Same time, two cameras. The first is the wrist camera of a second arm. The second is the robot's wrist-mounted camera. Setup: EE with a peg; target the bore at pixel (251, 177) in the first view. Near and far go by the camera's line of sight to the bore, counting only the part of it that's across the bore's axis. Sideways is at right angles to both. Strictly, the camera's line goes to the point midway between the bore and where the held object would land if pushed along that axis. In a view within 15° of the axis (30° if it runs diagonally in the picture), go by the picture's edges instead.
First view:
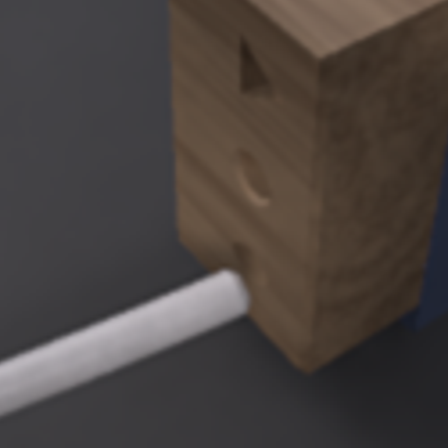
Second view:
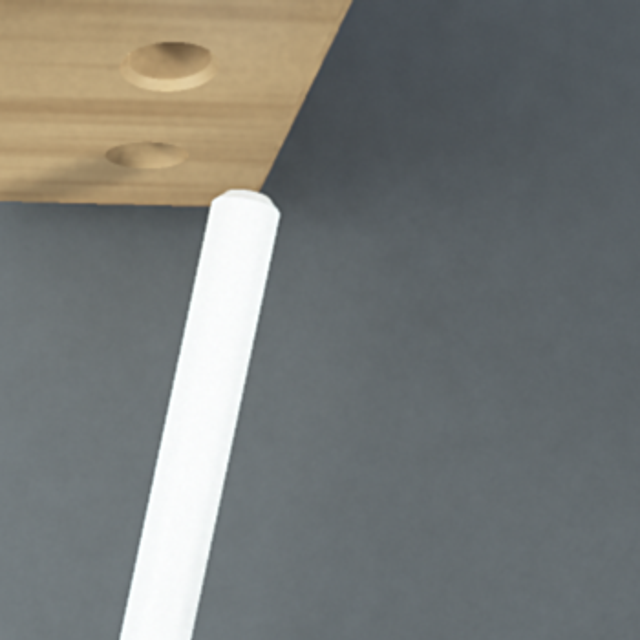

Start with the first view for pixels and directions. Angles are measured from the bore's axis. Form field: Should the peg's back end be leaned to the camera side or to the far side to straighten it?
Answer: The back end should be leaned 13° to the camera side.

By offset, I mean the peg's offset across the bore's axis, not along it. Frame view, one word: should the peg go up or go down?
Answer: up

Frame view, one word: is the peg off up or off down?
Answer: down

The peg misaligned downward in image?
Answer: Yes

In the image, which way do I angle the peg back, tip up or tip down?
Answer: Tip up

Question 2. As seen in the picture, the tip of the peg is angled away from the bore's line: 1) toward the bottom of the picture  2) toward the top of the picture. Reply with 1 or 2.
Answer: 1

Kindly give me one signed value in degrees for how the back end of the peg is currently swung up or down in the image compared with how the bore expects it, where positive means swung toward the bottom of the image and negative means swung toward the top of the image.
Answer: -4°
